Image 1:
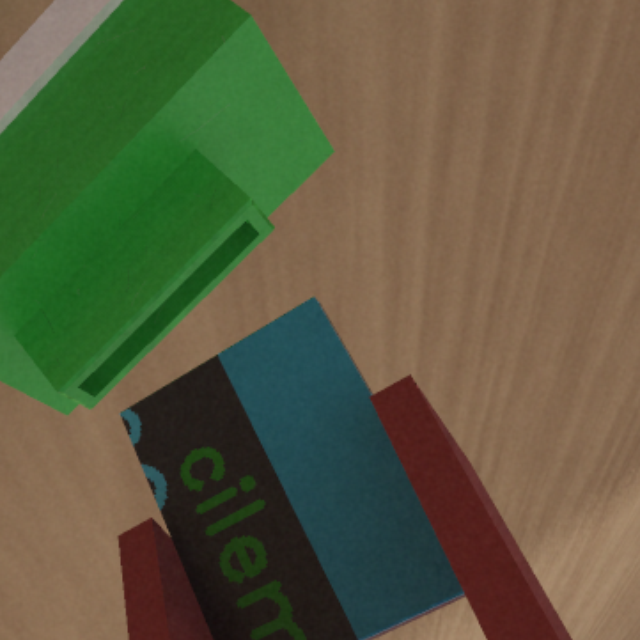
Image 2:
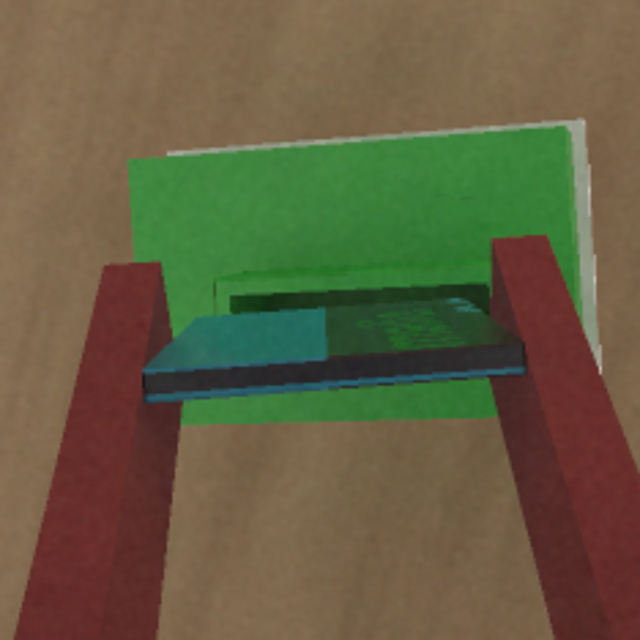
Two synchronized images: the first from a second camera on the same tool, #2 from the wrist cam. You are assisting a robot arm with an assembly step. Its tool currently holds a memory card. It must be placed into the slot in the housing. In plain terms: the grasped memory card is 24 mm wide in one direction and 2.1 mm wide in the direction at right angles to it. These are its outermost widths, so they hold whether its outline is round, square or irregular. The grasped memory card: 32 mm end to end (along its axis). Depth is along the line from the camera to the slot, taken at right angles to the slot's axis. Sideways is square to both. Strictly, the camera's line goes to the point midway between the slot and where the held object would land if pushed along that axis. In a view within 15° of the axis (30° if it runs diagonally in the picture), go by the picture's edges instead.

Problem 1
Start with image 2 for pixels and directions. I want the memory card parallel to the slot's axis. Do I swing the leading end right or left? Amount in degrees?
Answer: right, 14.8°

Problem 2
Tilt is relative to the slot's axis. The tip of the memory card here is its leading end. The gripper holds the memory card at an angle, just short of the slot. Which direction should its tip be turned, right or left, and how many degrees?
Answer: Right, 14.8 degrees

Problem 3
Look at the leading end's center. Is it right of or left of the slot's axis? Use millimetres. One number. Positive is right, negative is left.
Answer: 0
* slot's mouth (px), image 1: (168, 311)
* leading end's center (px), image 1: (216, 359)
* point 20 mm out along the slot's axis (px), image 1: (283, 436)
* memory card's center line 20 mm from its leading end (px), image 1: (298, 526)
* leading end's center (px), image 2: (332, 318)
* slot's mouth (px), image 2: (357, 309)
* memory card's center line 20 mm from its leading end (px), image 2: (334, 347)
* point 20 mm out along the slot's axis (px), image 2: (300, 334)
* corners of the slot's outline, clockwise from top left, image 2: (229, 295), (488, 282), (491, 324), (232, 335)
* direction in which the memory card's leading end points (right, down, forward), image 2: [-0.05, -0.03, 1.00]
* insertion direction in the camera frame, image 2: [0.21, -0.03, 0.98]
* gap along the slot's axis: 8 mm
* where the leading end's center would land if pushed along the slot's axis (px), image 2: (353, 309)
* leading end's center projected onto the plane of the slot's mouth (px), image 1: (170, 309)
